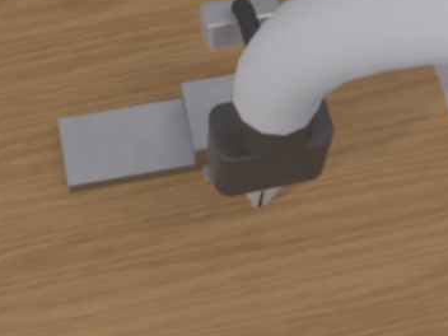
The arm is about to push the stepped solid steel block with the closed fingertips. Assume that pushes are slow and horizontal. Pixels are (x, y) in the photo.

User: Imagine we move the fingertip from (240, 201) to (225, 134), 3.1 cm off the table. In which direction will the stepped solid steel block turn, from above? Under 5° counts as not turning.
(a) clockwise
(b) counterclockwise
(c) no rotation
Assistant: b
